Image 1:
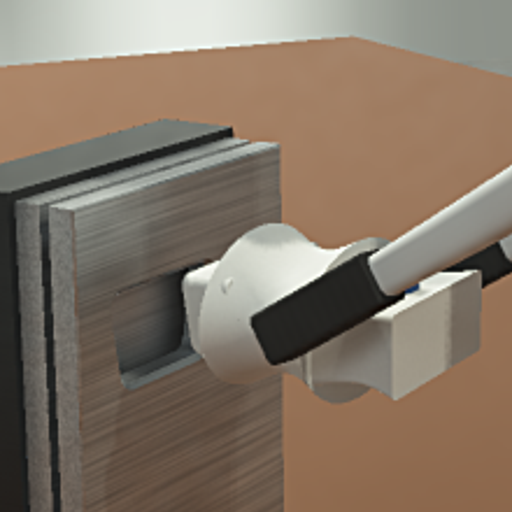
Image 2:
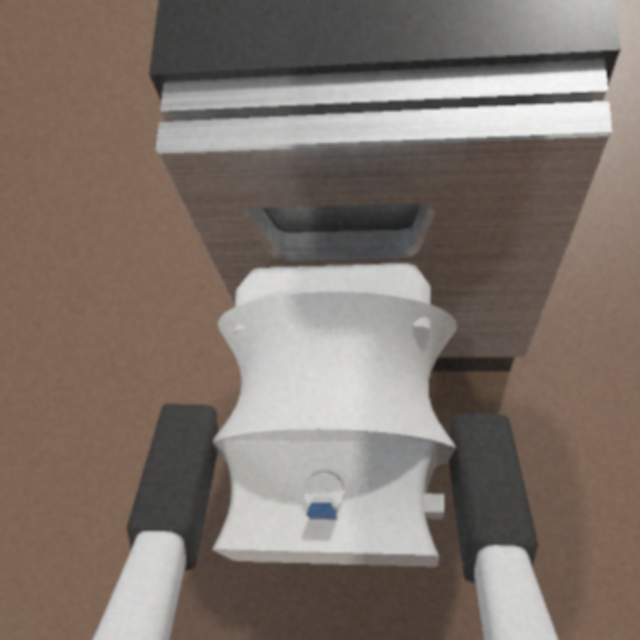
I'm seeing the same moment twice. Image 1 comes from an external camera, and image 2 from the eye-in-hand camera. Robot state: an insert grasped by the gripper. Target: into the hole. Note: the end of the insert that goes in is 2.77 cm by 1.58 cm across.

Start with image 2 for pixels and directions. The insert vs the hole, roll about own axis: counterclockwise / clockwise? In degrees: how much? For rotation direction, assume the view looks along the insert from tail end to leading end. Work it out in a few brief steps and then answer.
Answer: Across its leading end, its midline runs from x=259, y=288 to x=416, y=284
Matched to the hole, that would run from x=259, y=287 to x=416, y=285
So it's rolled about 2° counterclockwise
So: 2 degrees counterclockwise
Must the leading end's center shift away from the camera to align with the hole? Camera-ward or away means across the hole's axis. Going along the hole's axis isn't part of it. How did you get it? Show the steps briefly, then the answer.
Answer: Image 2: leading end at x=336, y=286, hole at x=340, y=234
Image 1: leading end at x=225, y=297, hole at x=165, y=324
Let g be the gap along the axis, d the offset away from image 2's camera, and s the offset to the right in image 2
s ≈ -0.3 mm
In image 2 it looks 7.8 mm out along the axis: 0.88 g + 0.48 d = 7.8
In image 1 it looks -6.2 mm across the axis (down is positive): 0.97 d - 0.25 s = -6.2
Solving: g = 12.4 mm, d = -6.5 mm
So: yes
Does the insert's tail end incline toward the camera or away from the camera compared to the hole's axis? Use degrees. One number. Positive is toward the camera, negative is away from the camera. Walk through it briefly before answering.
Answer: If it were straight, the insert would be seen about 65° from end-on
It's seen about 65° from end-on
Its tail end leans 65 - 65 = 0°
So: 0
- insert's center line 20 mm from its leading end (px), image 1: x=328, y=315
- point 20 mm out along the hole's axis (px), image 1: x=263, y=342
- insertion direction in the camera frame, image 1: [-0.84, -0.15, 0.52]
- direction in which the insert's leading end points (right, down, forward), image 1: [-0.84, -0.15, 0.52]
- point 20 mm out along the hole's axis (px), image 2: x=336, y=348
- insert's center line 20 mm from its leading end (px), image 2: x=332, y=413
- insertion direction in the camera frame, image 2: [0.05, -0.94, 0.34]
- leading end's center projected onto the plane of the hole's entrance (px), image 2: x=339, y=214
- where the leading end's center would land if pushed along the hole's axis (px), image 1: x=165, y=287
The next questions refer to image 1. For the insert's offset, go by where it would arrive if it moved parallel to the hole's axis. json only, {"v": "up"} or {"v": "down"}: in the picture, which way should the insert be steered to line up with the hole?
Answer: {"v": "down"}
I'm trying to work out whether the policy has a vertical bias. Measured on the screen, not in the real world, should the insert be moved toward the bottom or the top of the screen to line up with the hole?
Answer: Bottom
